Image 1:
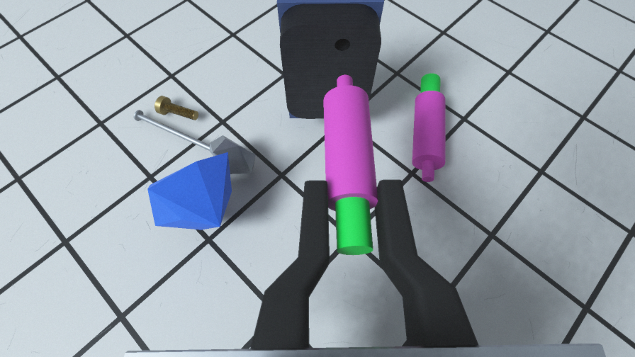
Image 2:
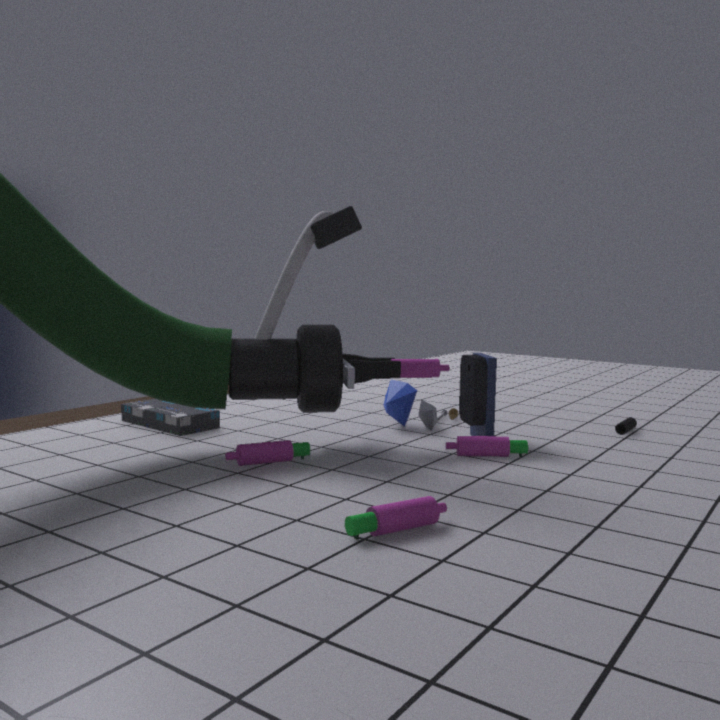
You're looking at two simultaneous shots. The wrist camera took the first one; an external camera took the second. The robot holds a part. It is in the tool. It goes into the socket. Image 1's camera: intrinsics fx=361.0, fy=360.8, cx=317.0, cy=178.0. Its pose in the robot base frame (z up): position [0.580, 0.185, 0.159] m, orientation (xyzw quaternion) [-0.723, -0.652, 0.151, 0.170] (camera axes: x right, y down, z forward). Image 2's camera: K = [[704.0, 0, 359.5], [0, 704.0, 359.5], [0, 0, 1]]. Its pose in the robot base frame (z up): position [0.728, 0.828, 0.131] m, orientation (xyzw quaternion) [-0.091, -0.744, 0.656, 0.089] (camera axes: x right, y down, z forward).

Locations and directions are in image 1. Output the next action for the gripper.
It's lined up and straight, so push it straight in.
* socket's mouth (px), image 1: (342, 44)
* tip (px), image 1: (344, 80)
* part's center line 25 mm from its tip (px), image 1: (347, 130)
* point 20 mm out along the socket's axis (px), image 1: (344, 80)
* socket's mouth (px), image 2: (468, 367)
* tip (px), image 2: (448, 368)
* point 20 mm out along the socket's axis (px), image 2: (448, 368)
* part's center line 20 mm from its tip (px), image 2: (428, 368)
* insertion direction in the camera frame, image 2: [0.99, -0.01, 0.16]
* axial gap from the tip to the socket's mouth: 0.0199 m
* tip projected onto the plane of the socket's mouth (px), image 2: (468, 367)
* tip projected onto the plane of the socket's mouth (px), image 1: (342, 44)

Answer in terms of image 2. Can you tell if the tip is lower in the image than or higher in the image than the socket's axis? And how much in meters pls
0.0000 m
